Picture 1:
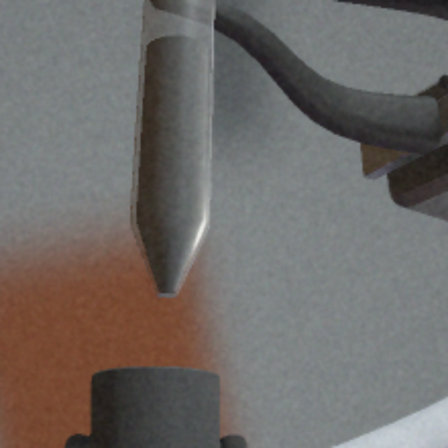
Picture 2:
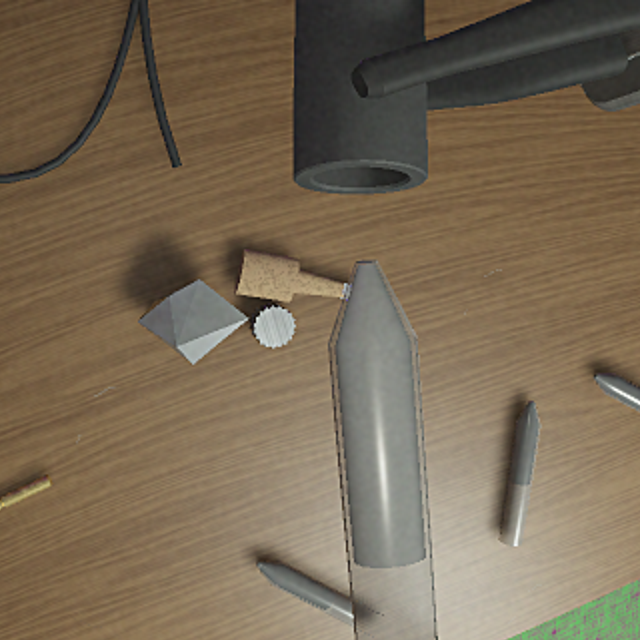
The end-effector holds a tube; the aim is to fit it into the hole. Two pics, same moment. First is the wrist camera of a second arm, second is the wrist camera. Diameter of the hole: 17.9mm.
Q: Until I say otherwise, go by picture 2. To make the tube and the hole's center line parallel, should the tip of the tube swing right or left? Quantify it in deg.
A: 4° right
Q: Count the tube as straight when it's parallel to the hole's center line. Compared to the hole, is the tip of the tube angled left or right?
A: Left.
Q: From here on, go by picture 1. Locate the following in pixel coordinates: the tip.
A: [166, 295]
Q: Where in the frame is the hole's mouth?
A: [155, 376]
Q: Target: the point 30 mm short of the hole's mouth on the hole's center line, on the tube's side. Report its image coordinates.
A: [156, 233]
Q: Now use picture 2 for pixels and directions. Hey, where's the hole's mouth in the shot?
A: [360, 179]
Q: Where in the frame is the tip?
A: [366, 261]
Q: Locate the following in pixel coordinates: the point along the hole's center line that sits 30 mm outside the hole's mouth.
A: [361, 333]
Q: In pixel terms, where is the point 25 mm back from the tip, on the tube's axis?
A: [376, 393]
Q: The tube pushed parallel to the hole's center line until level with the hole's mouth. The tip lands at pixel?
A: [365, 177]
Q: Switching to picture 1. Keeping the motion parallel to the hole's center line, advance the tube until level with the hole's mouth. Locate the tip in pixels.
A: [166, 376]
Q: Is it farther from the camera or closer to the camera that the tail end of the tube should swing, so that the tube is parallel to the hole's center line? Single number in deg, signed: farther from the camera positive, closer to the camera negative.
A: 3
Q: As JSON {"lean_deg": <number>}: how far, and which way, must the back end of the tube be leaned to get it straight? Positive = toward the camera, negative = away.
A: {"lean_deg": -3}
